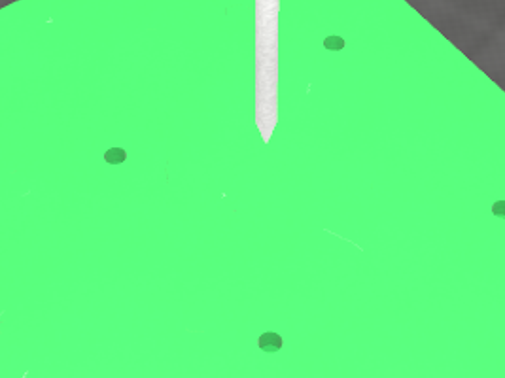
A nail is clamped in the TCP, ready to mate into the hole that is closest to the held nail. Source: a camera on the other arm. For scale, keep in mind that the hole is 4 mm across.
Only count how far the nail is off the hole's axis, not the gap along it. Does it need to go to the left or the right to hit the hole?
right
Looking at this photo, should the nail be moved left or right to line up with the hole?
It should be moved right.
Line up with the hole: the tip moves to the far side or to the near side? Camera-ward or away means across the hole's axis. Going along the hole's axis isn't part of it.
near side
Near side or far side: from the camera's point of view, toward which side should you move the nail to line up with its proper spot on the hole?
Near side
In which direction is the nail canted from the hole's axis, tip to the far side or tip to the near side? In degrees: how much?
0°
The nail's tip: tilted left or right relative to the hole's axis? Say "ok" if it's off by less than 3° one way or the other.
ok
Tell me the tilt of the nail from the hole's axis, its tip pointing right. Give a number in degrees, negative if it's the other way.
0
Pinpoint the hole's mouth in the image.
[270, 342]
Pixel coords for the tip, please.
[266, 141]
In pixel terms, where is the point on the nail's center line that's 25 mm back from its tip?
[266, 13]
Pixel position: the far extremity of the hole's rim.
[270, 331]
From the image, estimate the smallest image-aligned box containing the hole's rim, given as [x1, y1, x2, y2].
[257, 331, 282, 352]
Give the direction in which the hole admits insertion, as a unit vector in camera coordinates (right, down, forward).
[0.08, 0.62, 0.78]
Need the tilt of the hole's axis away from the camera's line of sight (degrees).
33°
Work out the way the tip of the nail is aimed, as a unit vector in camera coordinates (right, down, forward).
[0.08, 0.62, 0.78]
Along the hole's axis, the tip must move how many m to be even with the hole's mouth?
0.0443 m
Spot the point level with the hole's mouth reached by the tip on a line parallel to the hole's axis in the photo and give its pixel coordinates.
[265, 320]
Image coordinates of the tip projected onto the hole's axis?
[271, 164]
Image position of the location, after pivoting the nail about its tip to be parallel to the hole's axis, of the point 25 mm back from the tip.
[266, 13]
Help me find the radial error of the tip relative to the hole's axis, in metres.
0.0043 m
